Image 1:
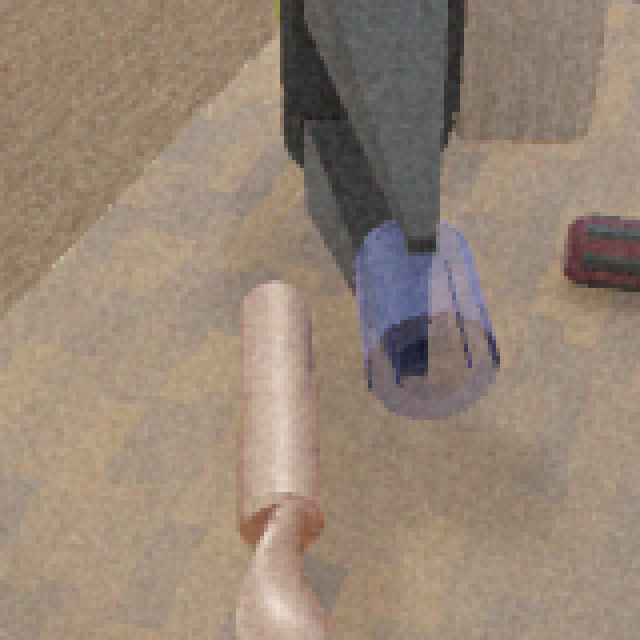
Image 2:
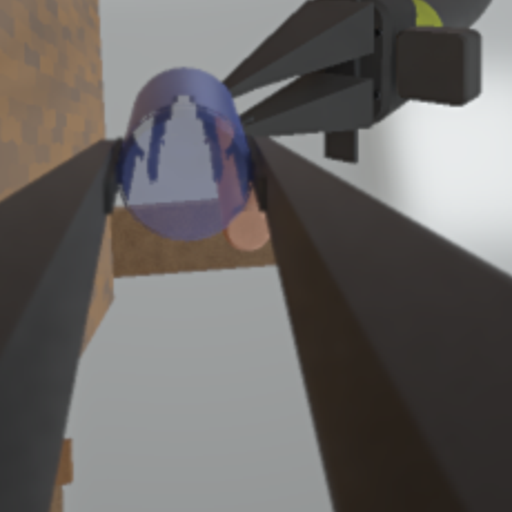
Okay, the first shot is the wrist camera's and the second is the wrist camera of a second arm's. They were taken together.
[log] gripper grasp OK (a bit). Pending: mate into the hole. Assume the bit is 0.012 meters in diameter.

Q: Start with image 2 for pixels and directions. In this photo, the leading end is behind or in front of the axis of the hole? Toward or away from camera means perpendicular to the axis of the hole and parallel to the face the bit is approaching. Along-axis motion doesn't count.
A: behind

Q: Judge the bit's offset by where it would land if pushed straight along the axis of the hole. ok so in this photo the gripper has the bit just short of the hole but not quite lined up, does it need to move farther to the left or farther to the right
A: farther to the left

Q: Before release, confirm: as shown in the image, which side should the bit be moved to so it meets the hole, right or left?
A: Left

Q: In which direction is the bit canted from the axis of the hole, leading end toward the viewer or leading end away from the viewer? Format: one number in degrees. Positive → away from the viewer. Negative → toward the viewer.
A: 0

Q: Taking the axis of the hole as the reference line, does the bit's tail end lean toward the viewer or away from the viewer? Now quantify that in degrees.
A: 0°

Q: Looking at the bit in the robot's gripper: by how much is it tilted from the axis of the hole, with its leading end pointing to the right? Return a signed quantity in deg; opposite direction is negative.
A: 0
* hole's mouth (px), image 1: [432, 368]
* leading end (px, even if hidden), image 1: [275, 309]
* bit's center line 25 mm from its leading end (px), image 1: [277, 394]
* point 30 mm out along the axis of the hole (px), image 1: [452, 473]
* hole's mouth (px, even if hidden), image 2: [184, 118]
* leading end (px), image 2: [247, 229]
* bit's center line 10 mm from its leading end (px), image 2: [243, 211]
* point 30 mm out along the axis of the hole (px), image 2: [183, 87]
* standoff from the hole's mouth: 2 mm
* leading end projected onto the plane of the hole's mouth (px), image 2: [248, 234]
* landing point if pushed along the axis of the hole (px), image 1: [275, 301]

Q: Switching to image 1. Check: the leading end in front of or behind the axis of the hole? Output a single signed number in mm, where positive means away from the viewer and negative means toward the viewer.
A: -18

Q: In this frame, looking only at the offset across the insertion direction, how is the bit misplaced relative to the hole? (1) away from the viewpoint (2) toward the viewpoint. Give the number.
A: 2
